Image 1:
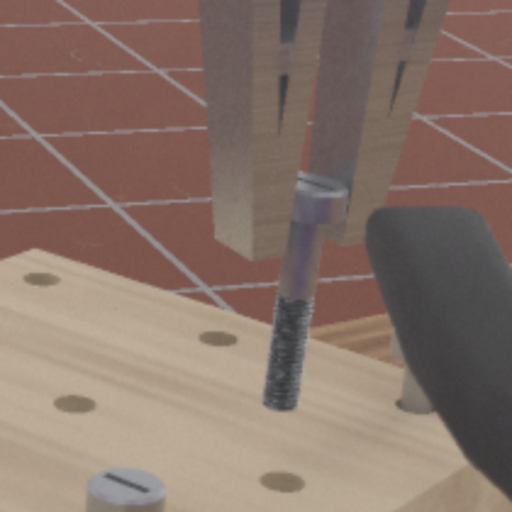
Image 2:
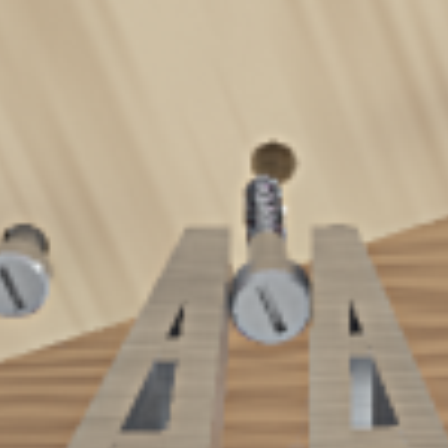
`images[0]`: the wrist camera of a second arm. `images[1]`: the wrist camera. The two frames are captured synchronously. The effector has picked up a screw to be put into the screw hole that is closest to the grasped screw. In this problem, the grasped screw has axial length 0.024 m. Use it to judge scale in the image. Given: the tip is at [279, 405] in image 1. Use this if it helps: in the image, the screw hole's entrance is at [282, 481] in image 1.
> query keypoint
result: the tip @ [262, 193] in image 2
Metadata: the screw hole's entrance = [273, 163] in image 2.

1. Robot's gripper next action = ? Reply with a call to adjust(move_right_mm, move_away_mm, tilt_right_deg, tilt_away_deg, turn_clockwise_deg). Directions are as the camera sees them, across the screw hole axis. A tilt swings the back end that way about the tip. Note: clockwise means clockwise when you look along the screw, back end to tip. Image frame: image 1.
adjust(1.1, 0.1, -3, -2, 0)
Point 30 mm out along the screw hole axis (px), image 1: [308, 214]
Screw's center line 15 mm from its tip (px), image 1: [299, 270]
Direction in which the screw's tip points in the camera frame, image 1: [-0.12, 0.95, 0.29]
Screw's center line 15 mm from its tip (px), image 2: [268, 261]
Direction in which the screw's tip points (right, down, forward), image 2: [-0.12, -0.40, 0.91]
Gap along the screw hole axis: 8.7 mm
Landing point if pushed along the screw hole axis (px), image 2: [265, 157]
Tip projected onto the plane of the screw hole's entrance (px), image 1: [272, 481]

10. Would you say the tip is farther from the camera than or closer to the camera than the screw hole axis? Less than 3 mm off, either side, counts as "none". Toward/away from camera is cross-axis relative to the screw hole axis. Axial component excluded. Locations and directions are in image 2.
none
